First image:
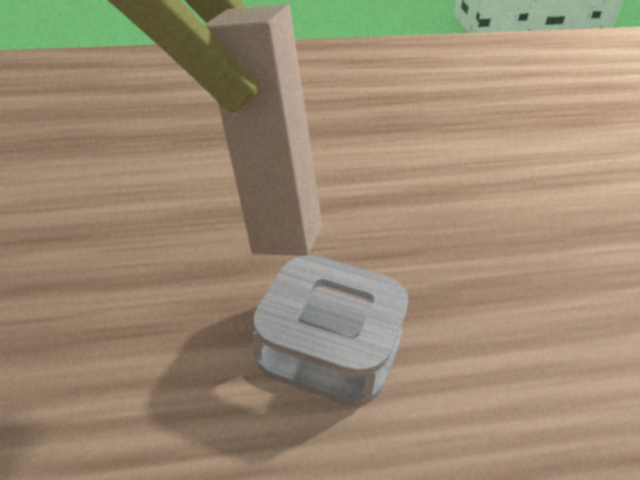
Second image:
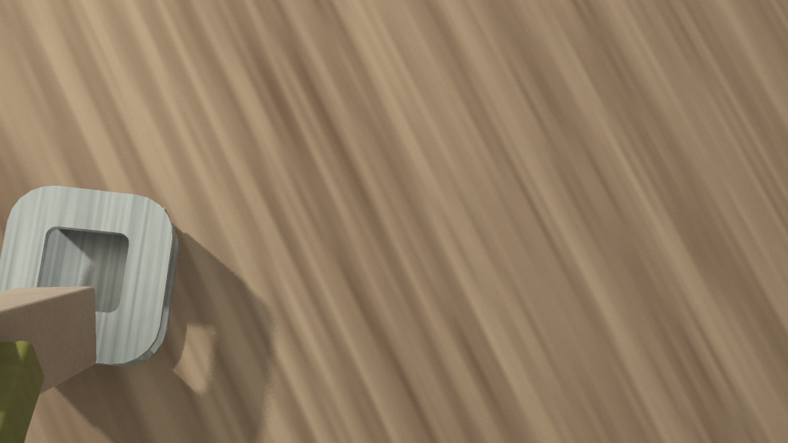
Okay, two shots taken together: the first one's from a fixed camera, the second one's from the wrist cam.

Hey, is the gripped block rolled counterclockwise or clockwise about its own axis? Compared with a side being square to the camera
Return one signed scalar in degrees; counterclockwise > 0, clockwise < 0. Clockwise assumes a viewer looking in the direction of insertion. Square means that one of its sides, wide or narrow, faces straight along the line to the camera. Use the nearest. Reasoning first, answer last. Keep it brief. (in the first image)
Across its tip, its midline runs from [261, 238] to [314, 240]
Square to the camera, that would run from [260, 244] to [315, 234]
So it's rolled about 22° clockwise
=> -22
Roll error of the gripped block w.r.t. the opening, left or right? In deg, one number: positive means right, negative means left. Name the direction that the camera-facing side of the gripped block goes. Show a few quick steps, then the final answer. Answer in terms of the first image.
Across its tip, its midline runs from [261, 238] to [314, 240]
Matched to the opening, that would run from [262, 237] to [313, 242]
So it's rolled about 7° right
=> 7
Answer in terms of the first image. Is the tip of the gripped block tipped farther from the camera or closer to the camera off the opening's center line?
closer
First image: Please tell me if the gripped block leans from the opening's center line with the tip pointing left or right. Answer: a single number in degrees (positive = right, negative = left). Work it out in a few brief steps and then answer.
Tip at [287, 239]
50 mm back along its center line: [258, 79]
If it were straight, that would be at [289, 91]
The difference has a component of 34.2 px left
At about 3.88 px/mm, that's 34.2 / 3.88 = 8.8 mm
Its back end leans asin(8.8 / 50) = 10° that way, so its tip points right
=> 10
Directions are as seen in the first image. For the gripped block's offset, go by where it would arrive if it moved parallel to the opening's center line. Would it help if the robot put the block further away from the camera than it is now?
No
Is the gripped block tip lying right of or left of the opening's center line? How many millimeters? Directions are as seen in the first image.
16.4 mm left
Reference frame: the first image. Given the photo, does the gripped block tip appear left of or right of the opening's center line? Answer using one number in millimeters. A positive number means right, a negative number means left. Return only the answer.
-16.4
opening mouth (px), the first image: [336, 307]
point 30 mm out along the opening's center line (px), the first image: [342, 238]
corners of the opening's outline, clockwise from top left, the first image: [317, 277], [376, 294], [356, 340], [293, 320]
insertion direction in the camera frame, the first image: [-0.04, 0.75, 0.66]
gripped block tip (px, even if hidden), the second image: [56, 326]
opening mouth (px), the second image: [82, 269]
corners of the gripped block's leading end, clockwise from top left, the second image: [17, 289], [93, 288], [95, 362], [19, 364]
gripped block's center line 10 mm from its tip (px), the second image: [39, 332]
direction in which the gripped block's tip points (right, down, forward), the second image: [-0.04, -0.01, 1.00]
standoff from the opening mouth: 25.2 mm
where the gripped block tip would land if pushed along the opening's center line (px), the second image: [79, 334]
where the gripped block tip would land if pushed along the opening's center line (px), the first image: [286, 296]
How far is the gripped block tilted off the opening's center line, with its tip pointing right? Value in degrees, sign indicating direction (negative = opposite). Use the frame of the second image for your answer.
6
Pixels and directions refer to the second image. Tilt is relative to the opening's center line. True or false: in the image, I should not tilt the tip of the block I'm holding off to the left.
False
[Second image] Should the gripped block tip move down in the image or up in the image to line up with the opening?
up
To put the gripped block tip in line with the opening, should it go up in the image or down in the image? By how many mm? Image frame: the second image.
16.8 mm up
